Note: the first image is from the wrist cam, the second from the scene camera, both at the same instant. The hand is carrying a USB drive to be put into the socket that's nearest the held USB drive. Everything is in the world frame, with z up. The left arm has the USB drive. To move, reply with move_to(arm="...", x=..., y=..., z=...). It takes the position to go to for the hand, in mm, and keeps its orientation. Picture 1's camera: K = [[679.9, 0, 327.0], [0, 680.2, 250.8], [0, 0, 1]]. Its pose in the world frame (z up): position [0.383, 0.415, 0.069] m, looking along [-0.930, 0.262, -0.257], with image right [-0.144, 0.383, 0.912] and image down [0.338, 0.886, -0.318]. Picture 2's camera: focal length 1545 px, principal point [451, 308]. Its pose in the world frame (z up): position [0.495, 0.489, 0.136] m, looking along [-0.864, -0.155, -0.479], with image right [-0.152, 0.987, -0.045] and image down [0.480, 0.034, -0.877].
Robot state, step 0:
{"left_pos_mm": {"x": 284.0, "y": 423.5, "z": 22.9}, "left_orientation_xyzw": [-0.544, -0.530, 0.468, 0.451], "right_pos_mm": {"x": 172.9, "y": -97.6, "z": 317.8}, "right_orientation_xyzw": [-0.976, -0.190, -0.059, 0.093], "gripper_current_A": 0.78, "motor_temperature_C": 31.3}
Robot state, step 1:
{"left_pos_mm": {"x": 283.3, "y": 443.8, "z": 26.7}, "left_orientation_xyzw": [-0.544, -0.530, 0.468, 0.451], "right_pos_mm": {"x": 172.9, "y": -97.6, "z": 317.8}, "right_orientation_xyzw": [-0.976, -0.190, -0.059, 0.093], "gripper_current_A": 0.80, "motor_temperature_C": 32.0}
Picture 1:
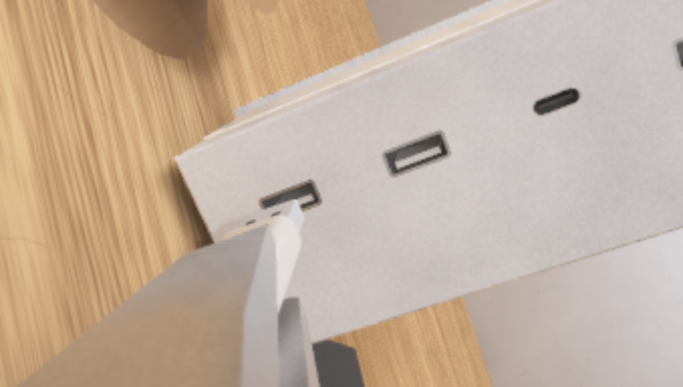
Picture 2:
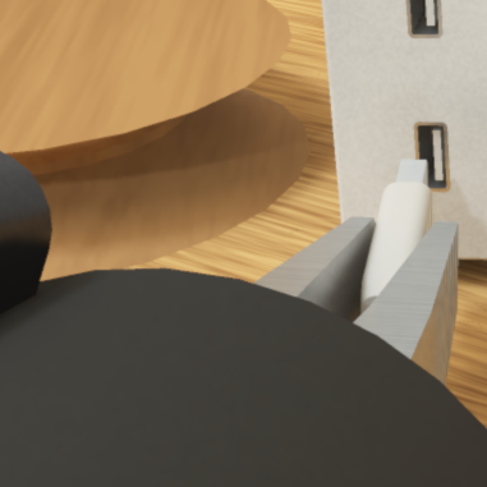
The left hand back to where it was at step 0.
move_to(arm="left", x=284.0, y=423.5, z=22.9)
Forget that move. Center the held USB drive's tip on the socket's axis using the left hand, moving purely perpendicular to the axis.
move_to(arm="left", x=283.3, y=444.6, z=27.1)
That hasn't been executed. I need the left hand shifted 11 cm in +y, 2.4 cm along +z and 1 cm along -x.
move_to(arm="left", x=273.3, y=553.8, z=50.7)
